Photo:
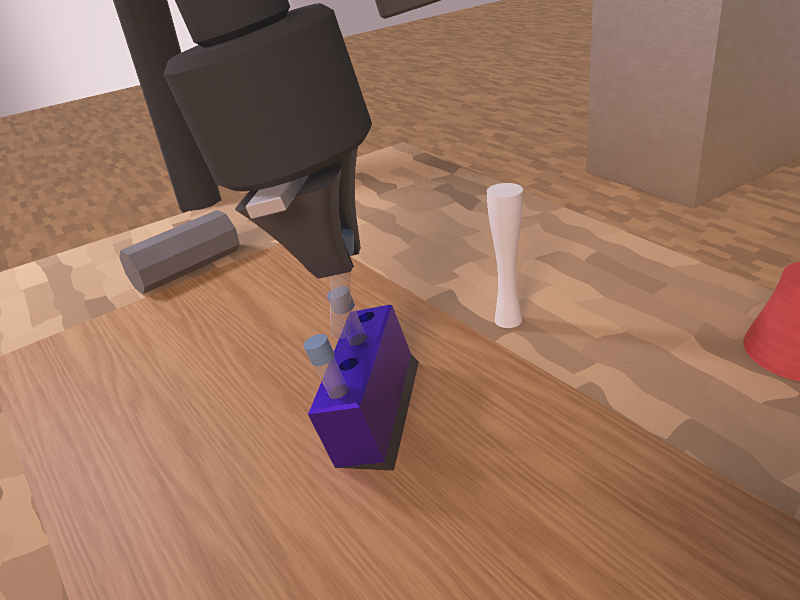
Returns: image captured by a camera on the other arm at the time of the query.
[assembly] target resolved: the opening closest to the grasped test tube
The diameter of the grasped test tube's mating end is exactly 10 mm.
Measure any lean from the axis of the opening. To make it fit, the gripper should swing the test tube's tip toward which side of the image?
Right

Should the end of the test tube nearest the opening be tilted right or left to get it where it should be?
right

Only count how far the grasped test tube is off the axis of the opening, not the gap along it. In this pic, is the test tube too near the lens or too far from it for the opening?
Too far

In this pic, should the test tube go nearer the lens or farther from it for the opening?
Nearer

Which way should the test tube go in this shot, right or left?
It should go left.
